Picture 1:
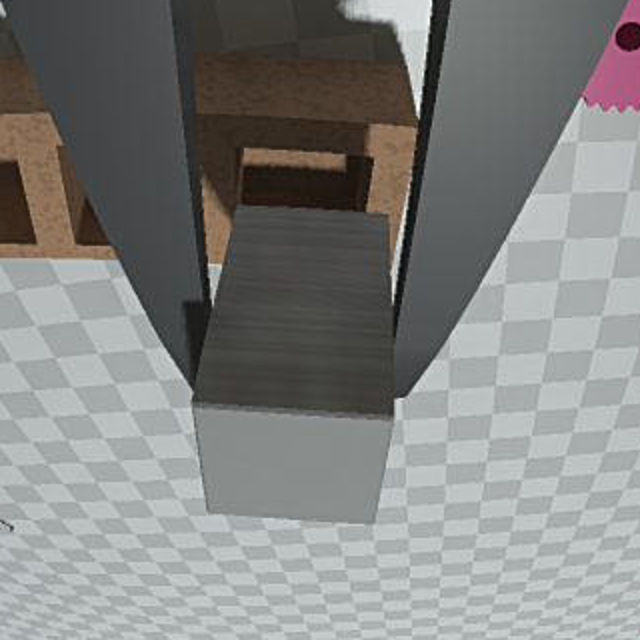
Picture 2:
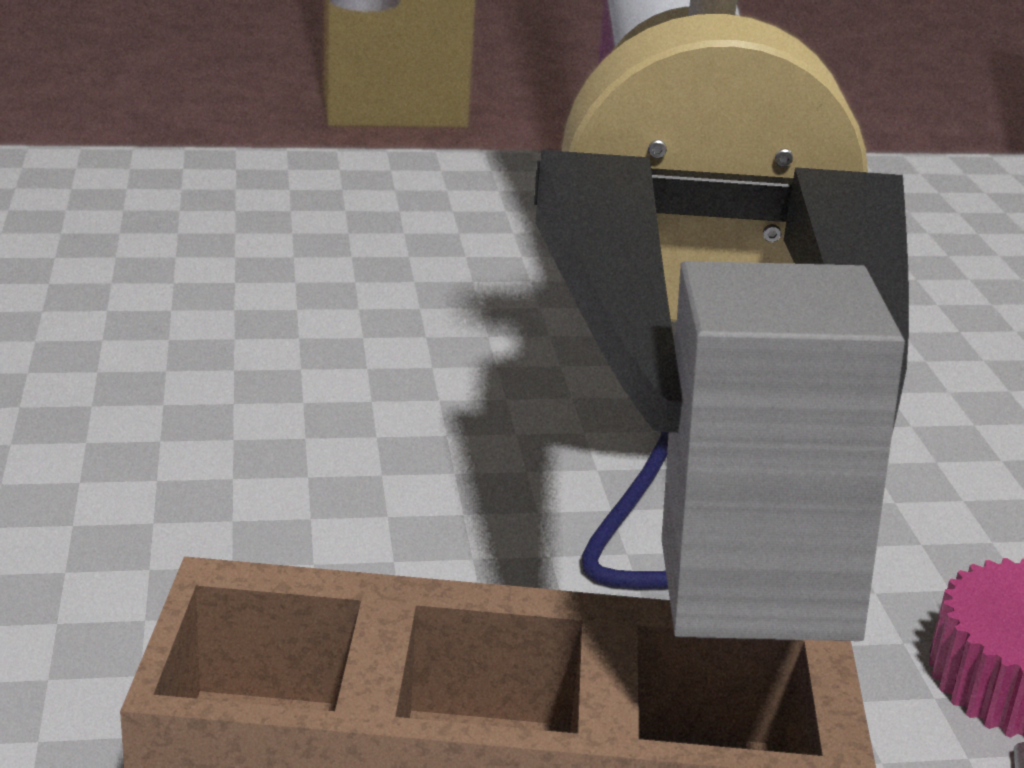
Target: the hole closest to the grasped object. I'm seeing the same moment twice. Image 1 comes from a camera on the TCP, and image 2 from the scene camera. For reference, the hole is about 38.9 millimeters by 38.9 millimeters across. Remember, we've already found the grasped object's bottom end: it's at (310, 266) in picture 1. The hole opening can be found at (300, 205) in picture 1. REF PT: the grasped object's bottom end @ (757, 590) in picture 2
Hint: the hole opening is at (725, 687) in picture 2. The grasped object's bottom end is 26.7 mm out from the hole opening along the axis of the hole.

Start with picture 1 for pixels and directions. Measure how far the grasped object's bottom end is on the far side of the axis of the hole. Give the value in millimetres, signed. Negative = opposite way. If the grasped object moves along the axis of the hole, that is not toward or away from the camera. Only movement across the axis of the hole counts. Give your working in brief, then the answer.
Picture 1: tip at (310, 266), hole at (300, 205)
Picture 2: tip at (757, 590), hole at (725, 687)
Let g be the gap along the axis, d the offset away from picture 1's camera, and s the offset to the right in picture 1
s ≈ 3.3 mm
In picture 1 it looks 16.2 mm out along the axis: 0.62 g + 0.79 d - 0.01 s = 16.2
In picture 2 it looks 21.4 mm out along the axis: 0.78 g - 0.62 d + 0.13 s = 21.4
Solving: g = 26.6 mm, d = -0.3 mm
Final answer: -0.3
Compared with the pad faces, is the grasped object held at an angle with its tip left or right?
Right
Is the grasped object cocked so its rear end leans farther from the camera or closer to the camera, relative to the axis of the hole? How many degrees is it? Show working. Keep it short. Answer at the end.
Tip at (310, 266)
50 mm back along its center line: (297, 408)
If it were straight, that would be at (307, 419)
The difference has a component of 10.1 px closer to the camera
At about 2.63 px/mm, that's 10.1 / 2.63 = 3.8 mm
Its rear end leans asin(3.8 / 50) = 4° that way, so its tip points farther from the camera
Final answer: 4° closer
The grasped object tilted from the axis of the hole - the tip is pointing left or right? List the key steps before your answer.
Tip at (310, 266)
50 mm back along its center line: (297, 408)
If it were straight, that would be at (307, 419)
The difference has a component of 10.3 px left
At about 4.51 px/mm, that's 10.3 / 4.51 = 2.3 mm
Its rear end leans asin(2.3 / 50) = 3° that way, so its tip points right
Final answer: Right
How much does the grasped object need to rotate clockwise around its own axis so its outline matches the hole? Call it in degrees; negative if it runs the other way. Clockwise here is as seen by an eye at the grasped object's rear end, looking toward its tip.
+3
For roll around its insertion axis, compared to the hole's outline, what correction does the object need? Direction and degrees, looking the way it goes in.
Clockwise 3°
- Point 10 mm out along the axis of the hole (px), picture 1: (299, 227)
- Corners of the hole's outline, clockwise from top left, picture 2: (637, 625), (804, 640), (822, 756), (638, 739)
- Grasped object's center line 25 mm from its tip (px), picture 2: (767, 487)
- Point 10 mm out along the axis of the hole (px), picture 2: (731, 652)
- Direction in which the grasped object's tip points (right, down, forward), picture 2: [-0.02, 0.91, 0.42]
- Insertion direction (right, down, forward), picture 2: [-0.07, 0.87, 0.49]
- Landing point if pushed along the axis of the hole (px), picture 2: (740, 687)
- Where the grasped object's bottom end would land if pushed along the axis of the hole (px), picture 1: (312, 205)
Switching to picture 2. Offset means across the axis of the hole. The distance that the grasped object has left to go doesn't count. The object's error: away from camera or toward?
Away from the camera.
